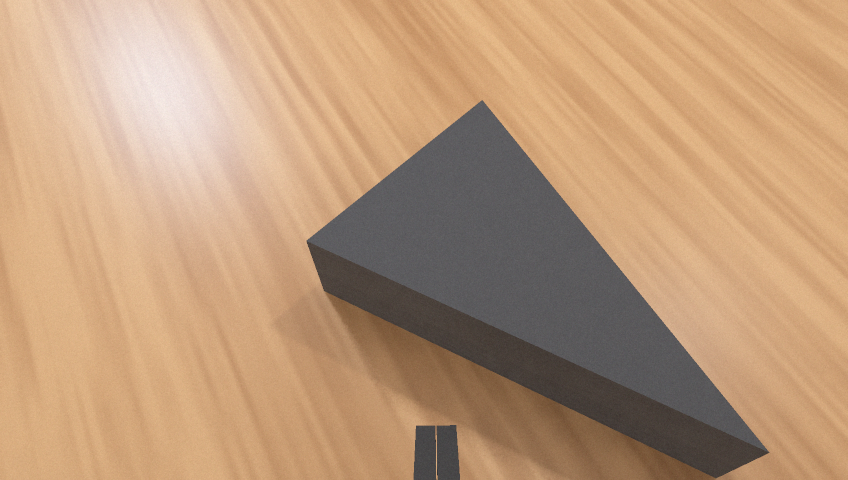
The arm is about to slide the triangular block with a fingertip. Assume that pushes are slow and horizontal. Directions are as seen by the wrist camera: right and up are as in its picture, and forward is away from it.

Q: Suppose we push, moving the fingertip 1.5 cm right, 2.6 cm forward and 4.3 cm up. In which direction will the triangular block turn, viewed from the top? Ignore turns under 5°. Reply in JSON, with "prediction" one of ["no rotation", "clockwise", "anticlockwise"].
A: {"prediction": "no rotation"}

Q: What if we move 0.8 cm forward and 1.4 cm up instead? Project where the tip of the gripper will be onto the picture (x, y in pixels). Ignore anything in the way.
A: [435, 385]
